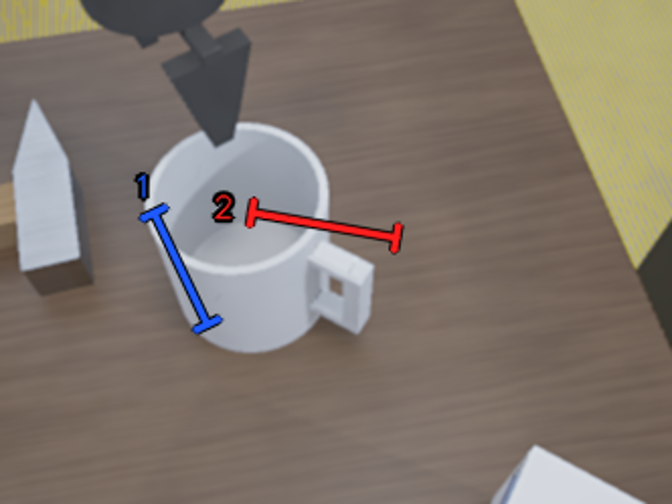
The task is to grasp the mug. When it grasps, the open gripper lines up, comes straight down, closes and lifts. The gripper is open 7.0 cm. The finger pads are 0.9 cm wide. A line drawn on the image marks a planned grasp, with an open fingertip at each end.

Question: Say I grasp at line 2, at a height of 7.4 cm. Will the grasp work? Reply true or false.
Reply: true
